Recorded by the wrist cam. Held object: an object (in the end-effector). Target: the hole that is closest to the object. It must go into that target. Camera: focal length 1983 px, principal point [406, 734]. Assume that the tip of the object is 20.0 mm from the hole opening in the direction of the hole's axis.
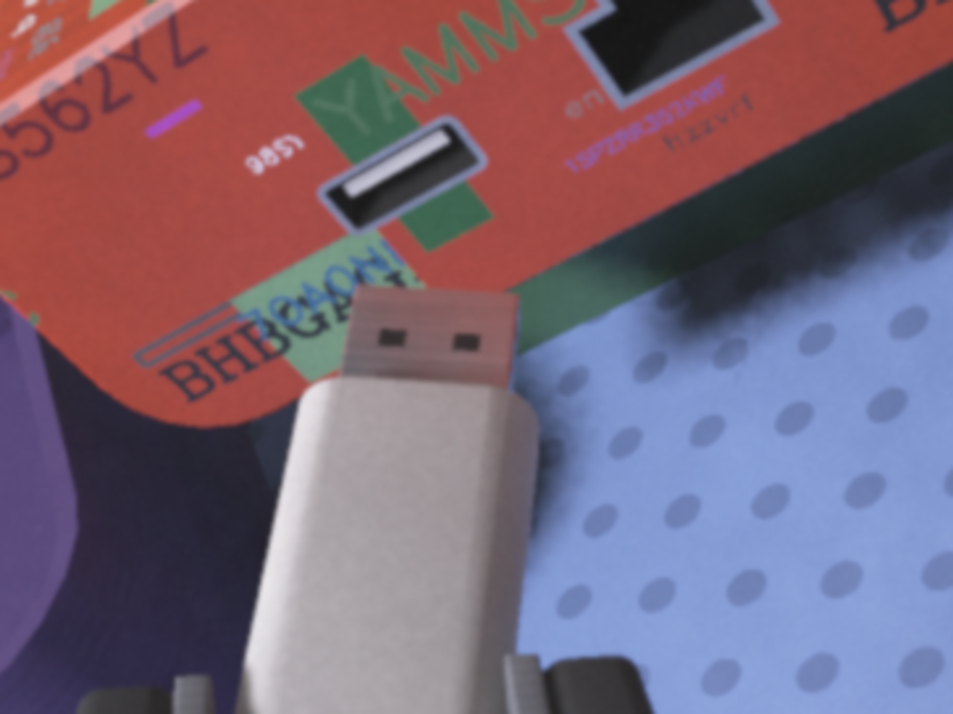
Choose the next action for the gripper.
Swing the object's rear end 6° right, pivoting on its tip. Twist it 33° counterclockwise, as seen from its rear end. Move the object 0.003 m left and 0.003 m away from the camera. Then guide it straight in.

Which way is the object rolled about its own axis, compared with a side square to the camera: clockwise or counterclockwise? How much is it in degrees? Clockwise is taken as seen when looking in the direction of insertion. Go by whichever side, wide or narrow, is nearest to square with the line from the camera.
Counterclockwise, 8°
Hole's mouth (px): [401, 177]
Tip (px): [438, 310]
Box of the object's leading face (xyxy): [355, 282, 520, 339]
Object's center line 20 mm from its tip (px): [406, 509]
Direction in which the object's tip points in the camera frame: [0.12, -0.79, 0.60]
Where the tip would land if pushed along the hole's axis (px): [438, 141]
